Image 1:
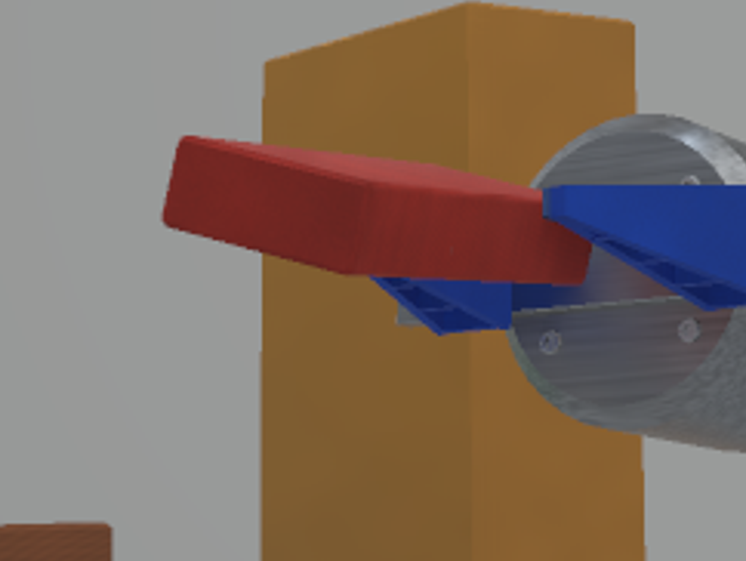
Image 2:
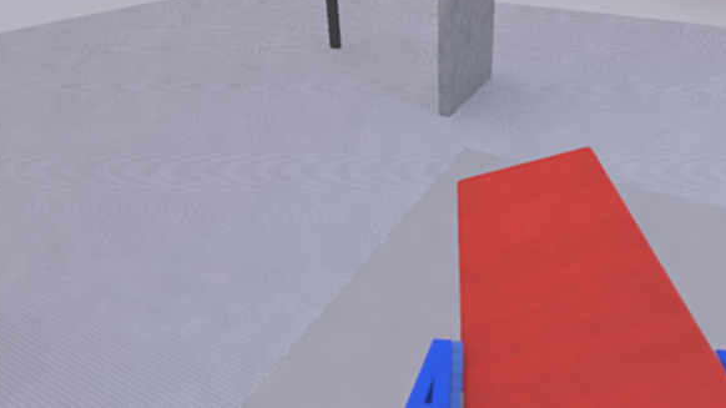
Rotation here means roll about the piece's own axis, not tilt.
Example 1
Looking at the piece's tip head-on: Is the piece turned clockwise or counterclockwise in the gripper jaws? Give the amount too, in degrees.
clockwise, 17 degrees

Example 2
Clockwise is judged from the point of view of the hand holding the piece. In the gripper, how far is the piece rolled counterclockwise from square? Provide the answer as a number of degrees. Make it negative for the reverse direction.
+17

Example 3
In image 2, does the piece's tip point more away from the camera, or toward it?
away

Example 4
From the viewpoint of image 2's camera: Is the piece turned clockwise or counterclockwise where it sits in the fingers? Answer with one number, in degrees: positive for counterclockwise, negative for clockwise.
+17
